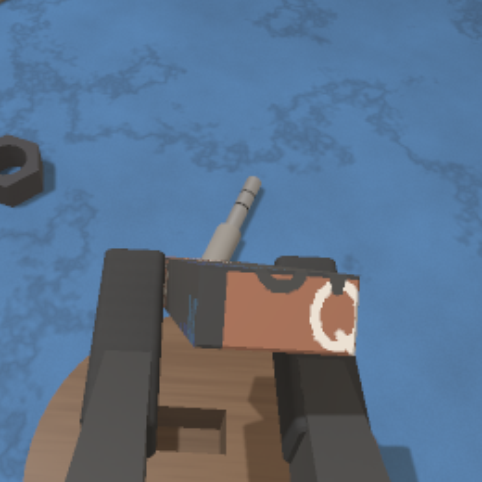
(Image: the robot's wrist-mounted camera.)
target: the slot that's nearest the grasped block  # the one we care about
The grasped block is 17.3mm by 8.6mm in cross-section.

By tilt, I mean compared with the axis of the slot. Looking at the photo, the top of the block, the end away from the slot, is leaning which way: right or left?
right
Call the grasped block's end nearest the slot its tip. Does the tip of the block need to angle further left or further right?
Further right
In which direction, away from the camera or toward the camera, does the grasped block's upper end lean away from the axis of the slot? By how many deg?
Toward, 32.9°
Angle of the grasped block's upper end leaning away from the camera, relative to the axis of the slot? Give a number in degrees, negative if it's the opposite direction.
-32.9
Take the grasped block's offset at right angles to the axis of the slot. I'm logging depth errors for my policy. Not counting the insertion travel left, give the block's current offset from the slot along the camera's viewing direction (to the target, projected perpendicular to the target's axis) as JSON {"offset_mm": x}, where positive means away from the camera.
{"offset_mm": 12.6}
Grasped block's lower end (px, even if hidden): (198, 279)
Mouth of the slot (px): (189, 429)
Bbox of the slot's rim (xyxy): [150, 405, 226, 454]
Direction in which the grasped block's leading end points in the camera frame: [-0.10, 0.02, 0.99]
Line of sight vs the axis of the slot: 16.4°
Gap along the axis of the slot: 63.4 mm
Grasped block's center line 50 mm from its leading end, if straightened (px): (220, 94)
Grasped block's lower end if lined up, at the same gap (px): (204, 335)
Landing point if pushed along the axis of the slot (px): (185, 386)
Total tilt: 34.0°
